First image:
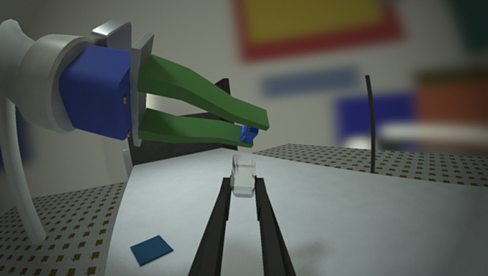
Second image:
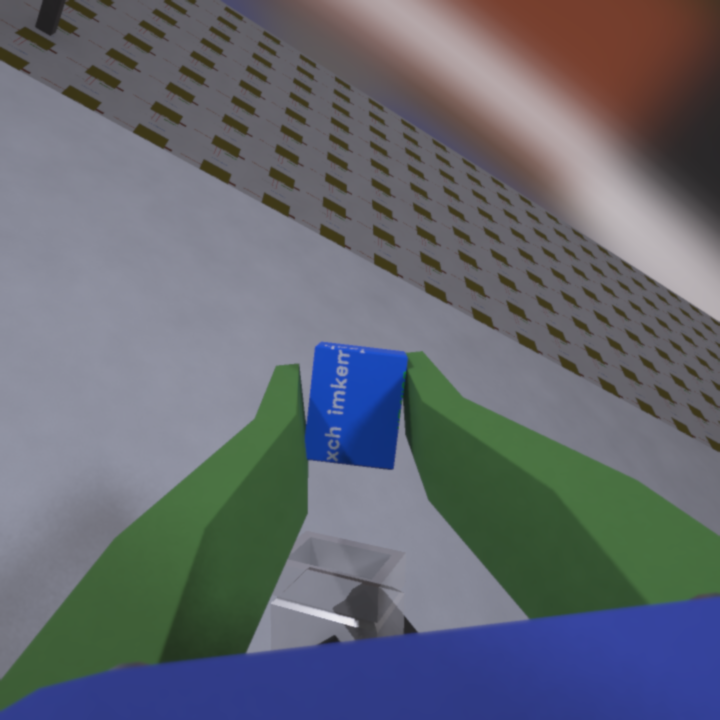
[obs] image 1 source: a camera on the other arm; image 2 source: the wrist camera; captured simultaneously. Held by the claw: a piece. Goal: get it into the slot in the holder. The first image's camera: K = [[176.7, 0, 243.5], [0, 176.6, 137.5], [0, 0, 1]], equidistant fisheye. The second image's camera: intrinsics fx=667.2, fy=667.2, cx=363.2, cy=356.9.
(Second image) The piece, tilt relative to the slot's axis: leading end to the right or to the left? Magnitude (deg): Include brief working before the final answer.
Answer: Leading end at x=349, y=459
20 mm back along its center line: x=360, y=359
If it were straight, that would be at x=350, y=359
The difference has a component of 10.5 px to the right
At about 5.19 px/mm, that's 10.5 / 5.19 = 2.0 mm
Its tail end leans asin(2.0 / 20) = 6° that way, so its leading end points to the left
Final answer: 6° left
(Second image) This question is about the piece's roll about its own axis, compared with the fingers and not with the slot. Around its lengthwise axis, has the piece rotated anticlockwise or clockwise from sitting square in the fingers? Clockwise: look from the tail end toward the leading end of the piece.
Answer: clockwise
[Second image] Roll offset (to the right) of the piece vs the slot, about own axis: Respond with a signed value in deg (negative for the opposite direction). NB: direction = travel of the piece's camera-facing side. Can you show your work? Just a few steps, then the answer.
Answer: Across its leading end, its midline runs from x=305, y=454 to x=393, y=464
Matched to the slot, that would run from x=310, y=450 to x=390, y=468
So it's rolled about 22° to the right
Final answer: +22
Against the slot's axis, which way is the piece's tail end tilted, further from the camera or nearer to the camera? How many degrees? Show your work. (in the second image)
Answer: Leading end at x=349, y=459
20 mm back along its center line: x=360, y=359
If it were straight, that would be at x=350, y=359
The difference has a component of 1.8 px further from the camera
At about 1.02 px/mm, that's 1.8 / 1.02 = 1.8 mm
Its tail end leans asin(1.8 / 20) = 5° that way, so its leading end points nearer to the camera
Final answer: 5° further
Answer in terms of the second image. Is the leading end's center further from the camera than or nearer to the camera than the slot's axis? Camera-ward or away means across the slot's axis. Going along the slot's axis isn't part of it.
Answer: further
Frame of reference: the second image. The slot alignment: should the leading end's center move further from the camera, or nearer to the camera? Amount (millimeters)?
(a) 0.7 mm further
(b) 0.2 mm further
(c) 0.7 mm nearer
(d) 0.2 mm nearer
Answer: c
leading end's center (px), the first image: x=248, y=137
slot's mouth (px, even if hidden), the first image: x=244, y=162
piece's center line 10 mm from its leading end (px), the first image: x=250, y=126
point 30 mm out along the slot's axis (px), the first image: x=247, y=128
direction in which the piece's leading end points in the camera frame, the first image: [-0.18, 0.86, -0.48]
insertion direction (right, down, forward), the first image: [-0.06, 0.84, -0.54]
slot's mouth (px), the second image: x=339, y=556
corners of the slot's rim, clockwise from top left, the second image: x=285, y=558, x=310, y=537, x=391, y=555, x=371, y=579
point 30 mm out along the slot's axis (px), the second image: x=340, y=413
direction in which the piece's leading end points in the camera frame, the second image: [-0.12, 0.99, 0.10]
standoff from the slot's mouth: 20.5 mm
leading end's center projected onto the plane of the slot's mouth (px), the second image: x=347, y=555
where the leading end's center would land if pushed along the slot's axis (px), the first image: x=246, y=161
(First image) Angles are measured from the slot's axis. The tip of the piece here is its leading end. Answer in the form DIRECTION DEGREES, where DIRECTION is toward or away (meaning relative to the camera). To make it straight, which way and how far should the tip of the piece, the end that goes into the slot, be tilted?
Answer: toward 4
